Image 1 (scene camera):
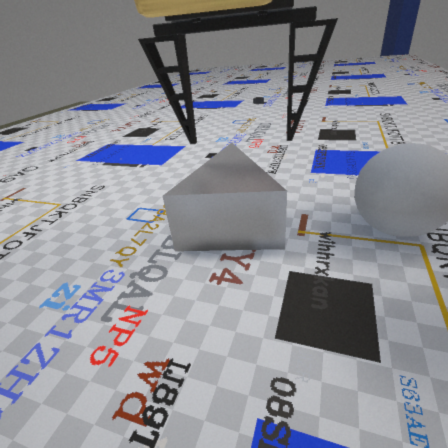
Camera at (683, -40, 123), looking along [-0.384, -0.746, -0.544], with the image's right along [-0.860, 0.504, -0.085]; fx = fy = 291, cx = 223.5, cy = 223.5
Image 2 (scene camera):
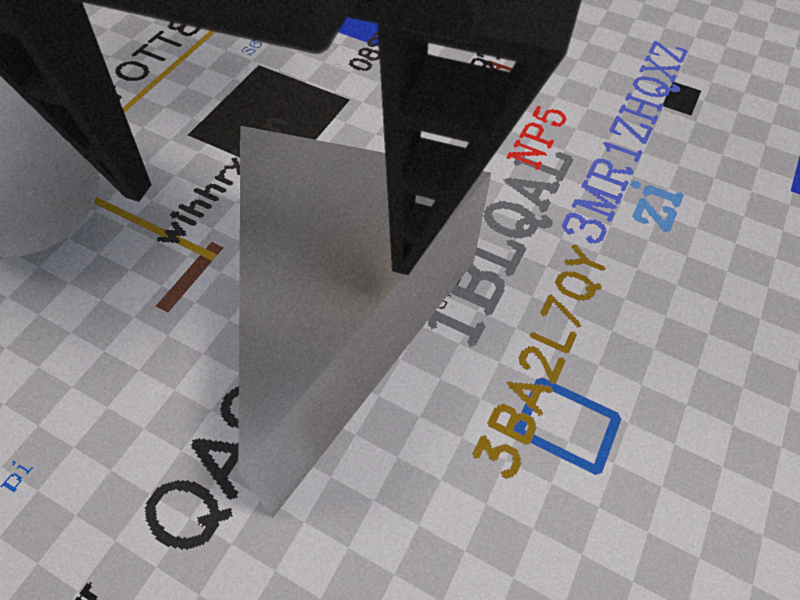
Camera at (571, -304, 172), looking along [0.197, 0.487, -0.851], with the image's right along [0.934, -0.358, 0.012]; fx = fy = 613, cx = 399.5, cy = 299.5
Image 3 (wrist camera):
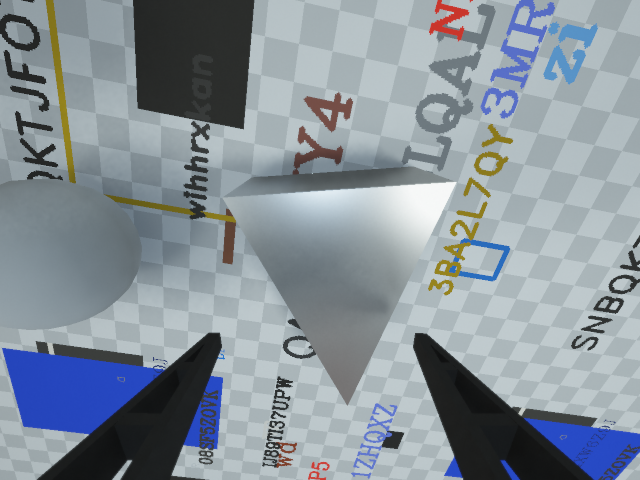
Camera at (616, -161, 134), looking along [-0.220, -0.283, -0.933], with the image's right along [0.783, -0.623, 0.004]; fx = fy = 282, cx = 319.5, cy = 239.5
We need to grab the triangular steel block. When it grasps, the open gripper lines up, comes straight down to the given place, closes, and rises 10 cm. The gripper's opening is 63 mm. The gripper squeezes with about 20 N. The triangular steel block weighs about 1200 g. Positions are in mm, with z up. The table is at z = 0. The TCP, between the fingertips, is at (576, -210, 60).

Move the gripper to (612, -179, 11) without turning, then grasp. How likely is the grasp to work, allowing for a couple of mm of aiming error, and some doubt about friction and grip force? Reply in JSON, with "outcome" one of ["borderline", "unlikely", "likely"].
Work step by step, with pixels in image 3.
Open fingertips: (266, 172) and (412, 173)
Their height above the table: 11 mm
Way in: a finger hits the triangular steel block at (445, 182).
Answer: {"outcome": "unlikely"}

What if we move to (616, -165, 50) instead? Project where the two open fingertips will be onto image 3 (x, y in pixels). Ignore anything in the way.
(218, 140) and (440, 142)

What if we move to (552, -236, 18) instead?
(251, 337) and (375, 338)

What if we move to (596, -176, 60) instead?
(182, 224) and (410, 225)
